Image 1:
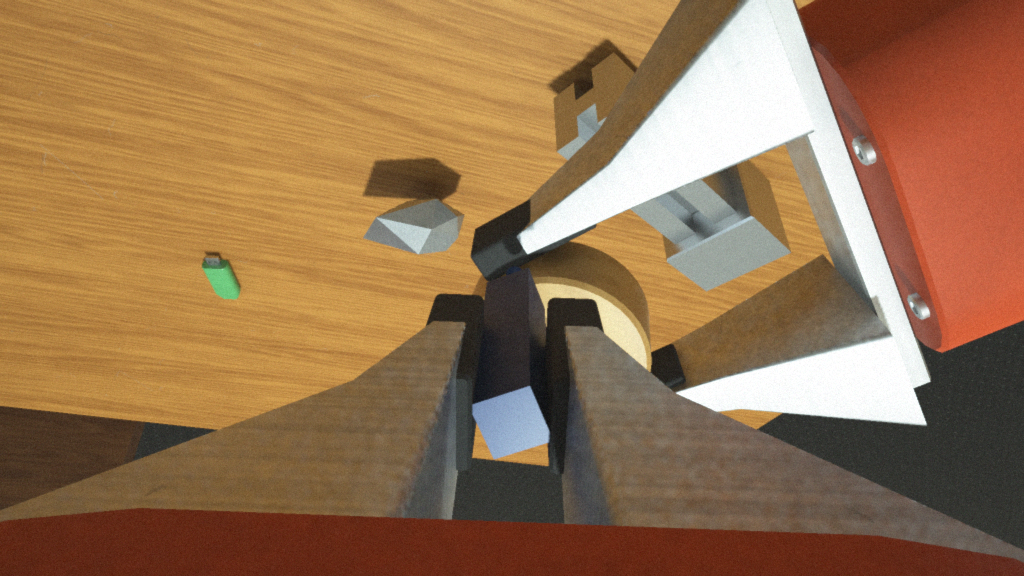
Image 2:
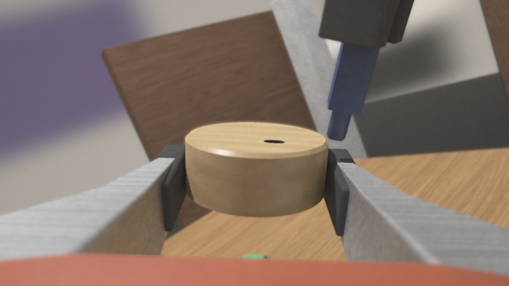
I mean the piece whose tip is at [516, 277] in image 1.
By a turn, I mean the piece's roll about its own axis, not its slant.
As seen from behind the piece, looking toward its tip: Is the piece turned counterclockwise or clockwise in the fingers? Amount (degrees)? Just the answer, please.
22.8° counterclockwise

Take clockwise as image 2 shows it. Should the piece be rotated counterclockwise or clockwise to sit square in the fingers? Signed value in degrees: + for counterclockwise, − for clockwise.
-22.8

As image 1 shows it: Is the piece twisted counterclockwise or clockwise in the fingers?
counterclockwise

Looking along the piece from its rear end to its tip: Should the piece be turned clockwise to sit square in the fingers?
yes
